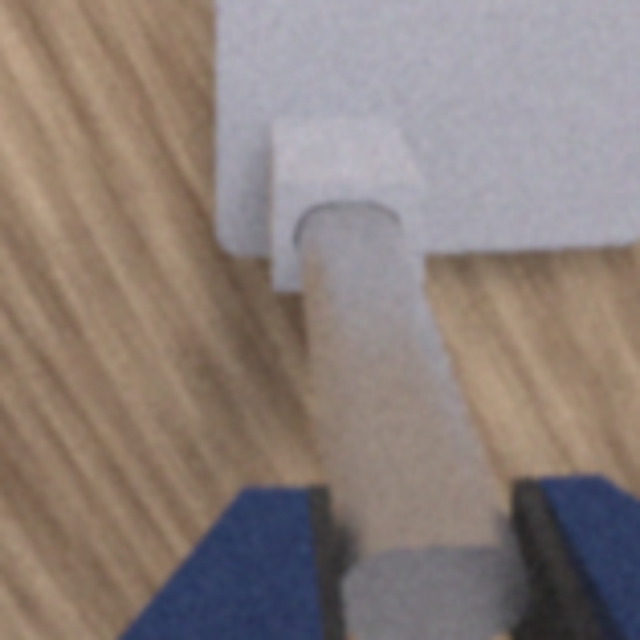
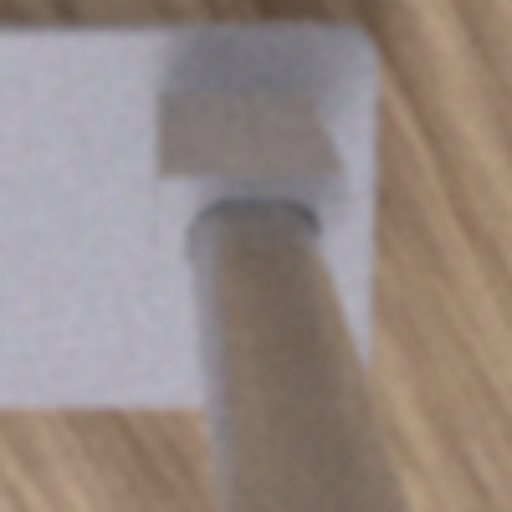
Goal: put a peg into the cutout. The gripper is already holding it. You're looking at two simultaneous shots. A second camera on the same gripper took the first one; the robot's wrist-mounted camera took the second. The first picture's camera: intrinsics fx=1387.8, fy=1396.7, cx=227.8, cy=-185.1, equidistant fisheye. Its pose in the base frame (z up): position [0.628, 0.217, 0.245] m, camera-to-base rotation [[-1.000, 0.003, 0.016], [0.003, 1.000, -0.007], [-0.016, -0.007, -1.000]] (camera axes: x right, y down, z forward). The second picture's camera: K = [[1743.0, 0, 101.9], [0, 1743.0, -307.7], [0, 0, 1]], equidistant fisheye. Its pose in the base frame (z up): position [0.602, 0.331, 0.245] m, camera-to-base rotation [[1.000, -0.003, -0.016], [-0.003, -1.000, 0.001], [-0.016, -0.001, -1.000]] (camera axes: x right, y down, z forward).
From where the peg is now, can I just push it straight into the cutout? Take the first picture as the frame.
Yes. It's lined up and straight, so guide it straight in.
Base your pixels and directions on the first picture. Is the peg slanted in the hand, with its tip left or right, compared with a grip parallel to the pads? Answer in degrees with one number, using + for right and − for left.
0
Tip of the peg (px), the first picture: [349, 237]
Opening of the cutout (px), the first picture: [348, 237]
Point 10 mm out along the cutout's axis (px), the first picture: [353, 259]
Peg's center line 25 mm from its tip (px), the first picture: [363, 298]
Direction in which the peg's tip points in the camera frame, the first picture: [0.02, 0.01, 1.00]
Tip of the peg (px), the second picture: [253, 244]
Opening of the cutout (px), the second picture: [254, 243]
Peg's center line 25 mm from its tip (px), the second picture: [271, 325]
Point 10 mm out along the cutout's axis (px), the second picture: [261, 273]
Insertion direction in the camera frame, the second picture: [0.02, 0.00, 1.00]
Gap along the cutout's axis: 0 mm
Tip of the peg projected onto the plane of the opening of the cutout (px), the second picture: [253, 243]
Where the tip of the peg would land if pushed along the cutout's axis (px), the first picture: [349, 237]
